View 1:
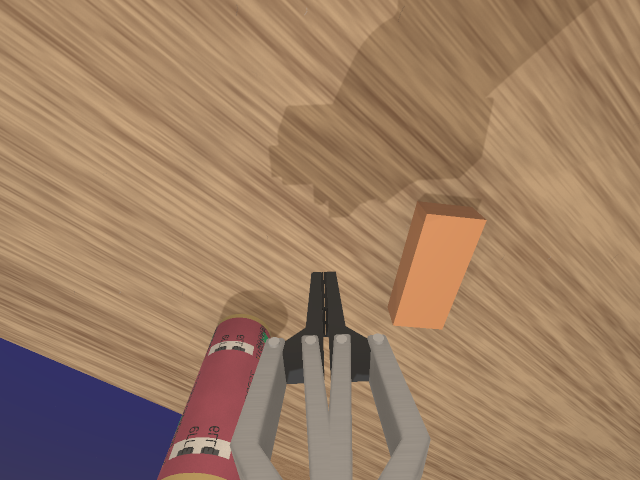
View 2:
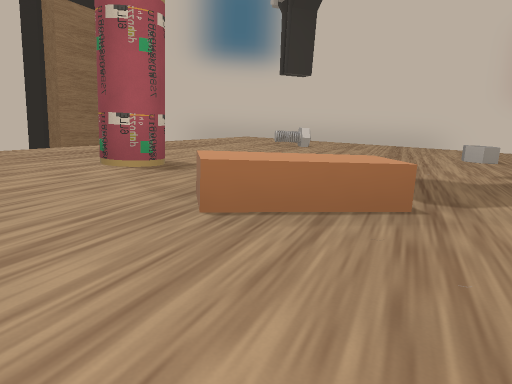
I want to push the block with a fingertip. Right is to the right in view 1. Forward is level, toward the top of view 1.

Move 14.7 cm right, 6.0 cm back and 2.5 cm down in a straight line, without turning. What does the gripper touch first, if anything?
Nothing
